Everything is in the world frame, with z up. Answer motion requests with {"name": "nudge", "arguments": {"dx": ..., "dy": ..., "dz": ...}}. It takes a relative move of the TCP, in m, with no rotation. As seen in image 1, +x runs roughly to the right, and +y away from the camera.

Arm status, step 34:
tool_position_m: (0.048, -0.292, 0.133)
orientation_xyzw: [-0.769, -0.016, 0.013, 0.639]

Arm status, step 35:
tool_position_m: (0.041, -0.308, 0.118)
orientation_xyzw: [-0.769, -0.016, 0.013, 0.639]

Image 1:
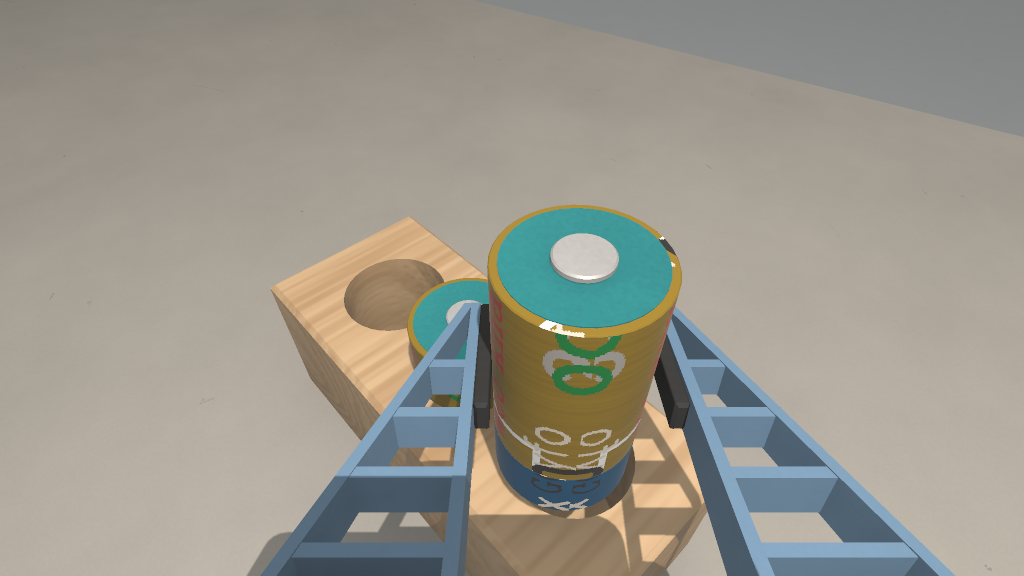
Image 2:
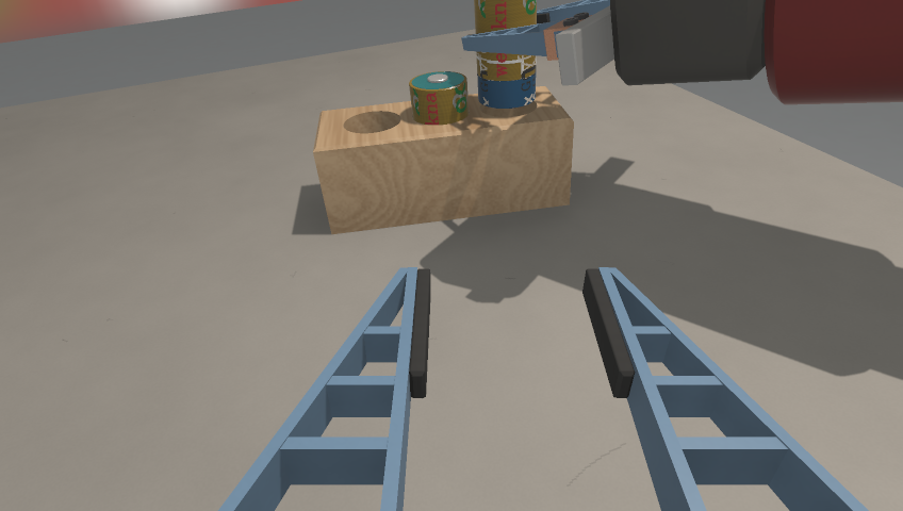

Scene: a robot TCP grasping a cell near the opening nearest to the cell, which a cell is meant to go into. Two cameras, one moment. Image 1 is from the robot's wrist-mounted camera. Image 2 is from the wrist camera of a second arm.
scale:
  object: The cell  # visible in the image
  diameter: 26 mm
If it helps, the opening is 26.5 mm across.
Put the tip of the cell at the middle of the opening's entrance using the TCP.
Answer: {"name": "nudge", "arguments": {"dx": 0.002, "dy": 0.001, "dz": -0.004}}
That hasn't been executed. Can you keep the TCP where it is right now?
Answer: {"name": "nudge", "arguments": {"dx": 0.000, "dy": 0.000, "dz": 0.000}}
